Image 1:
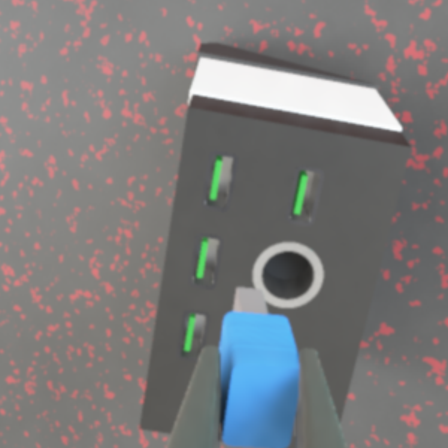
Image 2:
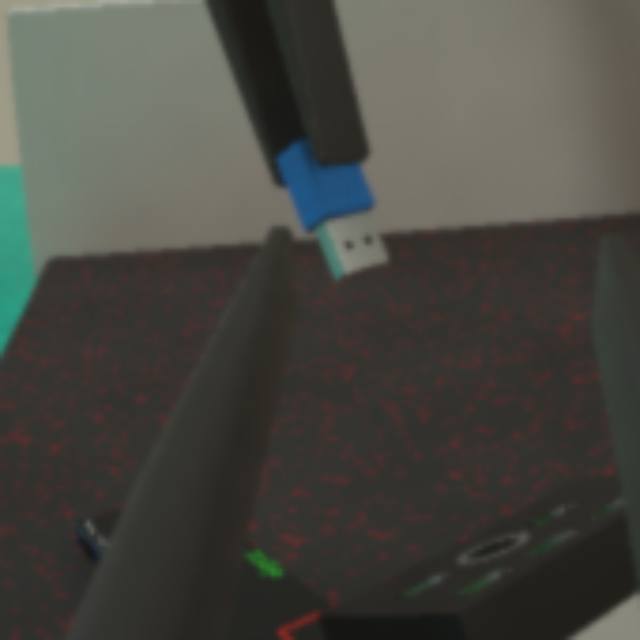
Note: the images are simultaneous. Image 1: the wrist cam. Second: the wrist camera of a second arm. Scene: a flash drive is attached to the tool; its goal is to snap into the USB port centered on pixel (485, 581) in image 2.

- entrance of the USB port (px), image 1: [219, 181]
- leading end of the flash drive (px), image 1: [244, 319]
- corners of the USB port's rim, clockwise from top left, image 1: [213, 154], [234, 158], [225, 208], [205, 204]
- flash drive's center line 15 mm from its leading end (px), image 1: [252, 360]
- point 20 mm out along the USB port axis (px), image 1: [217, 207]
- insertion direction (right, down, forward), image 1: [0.00, -0.41, 0.91]
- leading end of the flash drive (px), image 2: [363, 271]
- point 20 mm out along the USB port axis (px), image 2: [451, 492]
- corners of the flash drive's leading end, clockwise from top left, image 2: [335, 281], [346, 273], [390, 261], [378, 268]
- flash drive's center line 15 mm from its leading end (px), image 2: [336, 206]
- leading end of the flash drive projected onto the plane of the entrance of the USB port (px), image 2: [476, 576]
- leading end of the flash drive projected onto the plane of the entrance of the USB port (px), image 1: [245, 200]

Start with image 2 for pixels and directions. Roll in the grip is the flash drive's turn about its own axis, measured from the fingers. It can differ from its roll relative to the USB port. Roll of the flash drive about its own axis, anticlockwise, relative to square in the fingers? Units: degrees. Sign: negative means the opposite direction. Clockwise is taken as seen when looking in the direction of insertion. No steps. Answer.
-7

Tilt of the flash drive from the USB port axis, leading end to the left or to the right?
right

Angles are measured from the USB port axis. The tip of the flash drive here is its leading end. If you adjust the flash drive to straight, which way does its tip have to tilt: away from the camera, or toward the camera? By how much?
Away from the camera, 4 degrees

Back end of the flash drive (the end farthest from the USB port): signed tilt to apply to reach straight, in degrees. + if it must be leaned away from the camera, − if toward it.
-4°

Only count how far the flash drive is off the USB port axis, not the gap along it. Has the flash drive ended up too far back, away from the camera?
Yes

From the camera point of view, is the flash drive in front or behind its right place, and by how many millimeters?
Behind, 7.6 mm

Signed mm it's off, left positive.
1.3 mm
